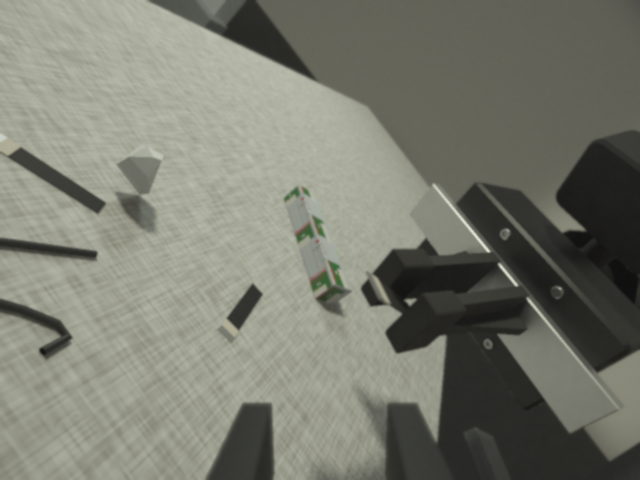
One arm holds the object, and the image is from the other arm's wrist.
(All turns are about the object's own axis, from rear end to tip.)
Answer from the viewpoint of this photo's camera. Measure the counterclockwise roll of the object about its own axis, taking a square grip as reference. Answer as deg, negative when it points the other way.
-4
